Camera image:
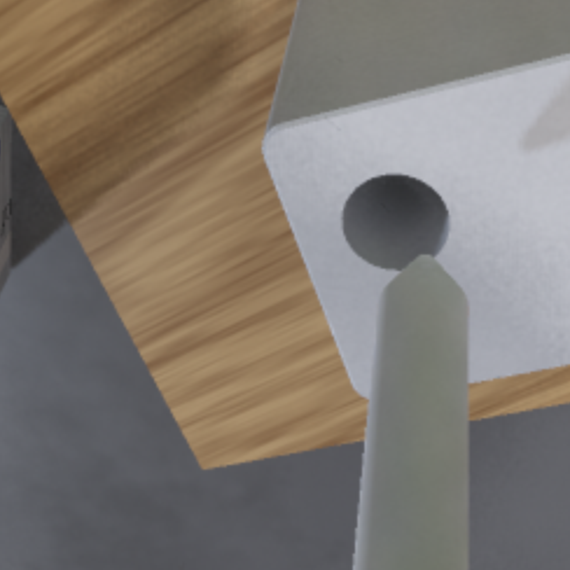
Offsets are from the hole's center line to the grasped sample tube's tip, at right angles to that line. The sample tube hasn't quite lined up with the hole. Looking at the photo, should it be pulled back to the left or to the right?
It should be pulled back to the left.

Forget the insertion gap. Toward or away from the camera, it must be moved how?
Away from the camera

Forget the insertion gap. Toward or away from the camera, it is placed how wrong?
Too much toward the camera
